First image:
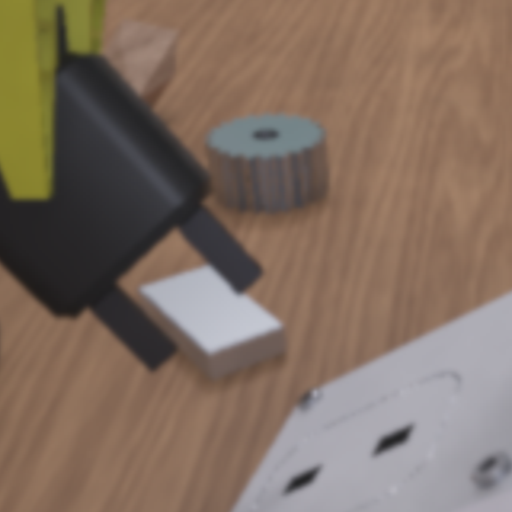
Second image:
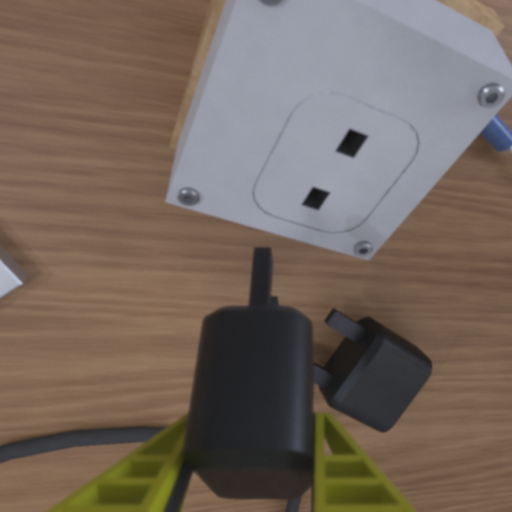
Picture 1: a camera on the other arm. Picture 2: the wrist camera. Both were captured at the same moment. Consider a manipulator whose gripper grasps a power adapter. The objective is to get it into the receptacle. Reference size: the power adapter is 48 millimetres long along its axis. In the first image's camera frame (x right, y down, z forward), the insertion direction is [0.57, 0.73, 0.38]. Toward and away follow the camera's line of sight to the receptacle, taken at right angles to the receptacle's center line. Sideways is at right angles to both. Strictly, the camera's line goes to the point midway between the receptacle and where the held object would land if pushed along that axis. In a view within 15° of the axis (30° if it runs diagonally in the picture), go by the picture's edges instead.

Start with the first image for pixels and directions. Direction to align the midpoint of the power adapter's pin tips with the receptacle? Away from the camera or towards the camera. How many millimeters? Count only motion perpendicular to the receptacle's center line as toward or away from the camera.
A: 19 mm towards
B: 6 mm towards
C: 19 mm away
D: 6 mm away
A

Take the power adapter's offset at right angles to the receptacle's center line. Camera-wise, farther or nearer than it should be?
Farther

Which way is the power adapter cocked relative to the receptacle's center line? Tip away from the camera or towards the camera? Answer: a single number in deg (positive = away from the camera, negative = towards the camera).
-4

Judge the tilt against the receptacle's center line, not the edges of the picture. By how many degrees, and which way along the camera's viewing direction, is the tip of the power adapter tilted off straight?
4° toward the camera

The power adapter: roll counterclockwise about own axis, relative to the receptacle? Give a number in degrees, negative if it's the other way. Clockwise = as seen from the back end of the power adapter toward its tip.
26

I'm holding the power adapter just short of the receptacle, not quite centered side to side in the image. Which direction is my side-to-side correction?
Rightward.

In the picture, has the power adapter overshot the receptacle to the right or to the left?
It has overshot to the left.

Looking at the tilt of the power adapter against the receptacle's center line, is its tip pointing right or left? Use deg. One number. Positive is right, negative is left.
4

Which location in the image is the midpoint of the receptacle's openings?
[346, 460]

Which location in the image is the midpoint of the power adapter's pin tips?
[209, 322]

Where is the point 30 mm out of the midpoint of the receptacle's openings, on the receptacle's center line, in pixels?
[240, 332]

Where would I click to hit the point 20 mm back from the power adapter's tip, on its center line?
[130, 240]

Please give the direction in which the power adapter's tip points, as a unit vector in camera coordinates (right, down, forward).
[0.64, 0.70, 0.32]

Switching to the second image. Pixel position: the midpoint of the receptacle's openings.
[332, 172]

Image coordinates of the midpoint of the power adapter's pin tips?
[267, 278]

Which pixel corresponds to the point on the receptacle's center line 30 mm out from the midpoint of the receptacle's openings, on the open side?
[340, 253]

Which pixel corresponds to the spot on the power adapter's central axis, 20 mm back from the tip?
[262, 352]

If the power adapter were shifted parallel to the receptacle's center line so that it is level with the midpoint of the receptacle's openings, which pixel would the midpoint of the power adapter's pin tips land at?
[269, 194]

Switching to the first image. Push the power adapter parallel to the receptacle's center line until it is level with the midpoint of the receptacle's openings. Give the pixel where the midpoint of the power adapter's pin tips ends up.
[311, 444]
